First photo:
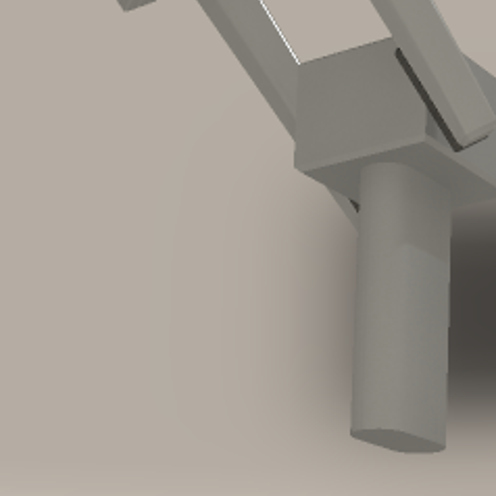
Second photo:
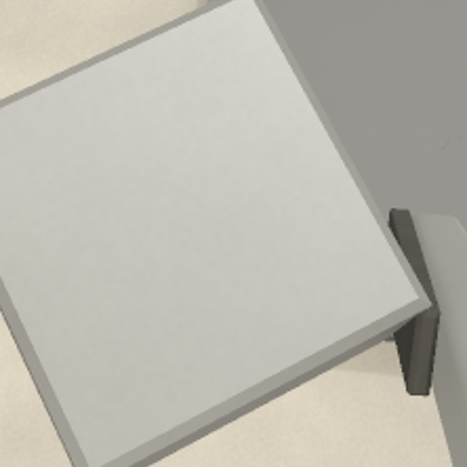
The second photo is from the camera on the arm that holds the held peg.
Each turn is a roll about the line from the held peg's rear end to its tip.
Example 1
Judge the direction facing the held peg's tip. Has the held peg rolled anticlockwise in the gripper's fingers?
No
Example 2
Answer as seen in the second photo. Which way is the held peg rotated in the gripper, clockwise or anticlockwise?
Anticlockwise
